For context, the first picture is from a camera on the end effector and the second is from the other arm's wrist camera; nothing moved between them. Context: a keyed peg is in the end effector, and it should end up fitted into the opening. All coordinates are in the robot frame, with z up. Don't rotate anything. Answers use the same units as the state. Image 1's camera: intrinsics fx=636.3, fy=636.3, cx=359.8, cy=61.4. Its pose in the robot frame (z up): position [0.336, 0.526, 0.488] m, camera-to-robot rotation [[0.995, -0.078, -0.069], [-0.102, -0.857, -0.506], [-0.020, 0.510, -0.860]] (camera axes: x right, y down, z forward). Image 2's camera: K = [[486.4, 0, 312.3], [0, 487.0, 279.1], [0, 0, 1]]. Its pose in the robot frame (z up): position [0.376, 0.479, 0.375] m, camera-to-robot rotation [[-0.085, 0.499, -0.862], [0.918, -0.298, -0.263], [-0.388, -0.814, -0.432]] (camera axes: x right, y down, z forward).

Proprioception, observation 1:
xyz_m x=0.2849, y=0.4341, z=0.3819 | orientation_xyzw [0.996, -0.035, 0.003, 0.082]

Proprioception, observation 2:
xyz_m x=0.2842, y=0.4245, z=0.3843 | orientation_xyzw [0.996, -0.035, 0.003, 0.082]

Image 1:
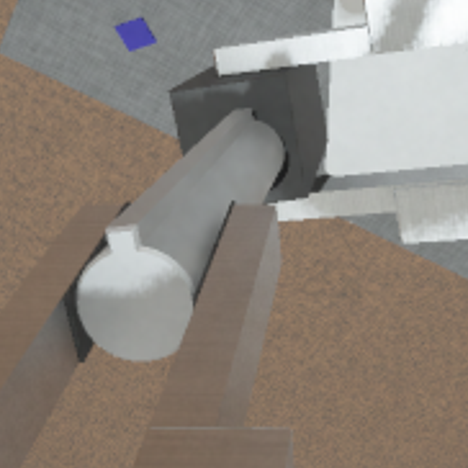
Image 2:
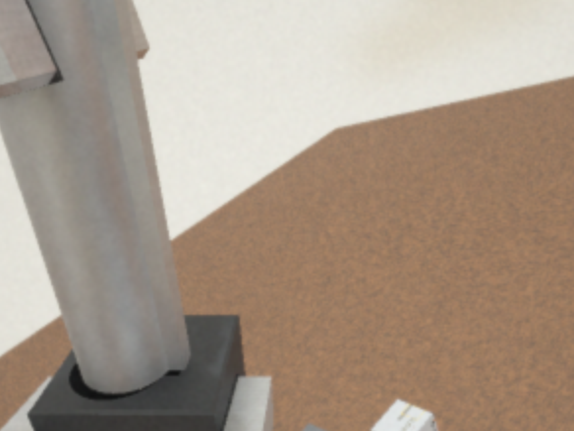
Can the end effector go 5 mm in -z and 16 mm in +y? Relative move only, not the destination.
x=0.0000, y=0.0160, z=-0.0050

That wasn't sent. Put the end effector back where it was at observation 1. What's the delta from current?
x=0.0007, y=0.0096, z=-0.0024
